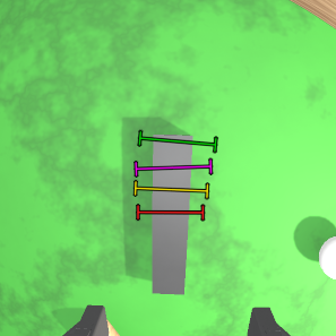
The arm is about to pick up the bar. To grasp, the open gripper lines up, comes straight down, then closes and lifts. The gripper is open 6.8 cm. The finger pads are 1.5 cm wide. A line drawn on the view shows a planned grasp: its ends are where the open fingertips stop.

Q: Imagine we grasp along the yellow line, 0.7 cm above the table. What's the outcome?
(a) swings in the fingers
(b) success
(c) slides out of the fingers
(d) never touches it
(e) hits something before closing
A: b
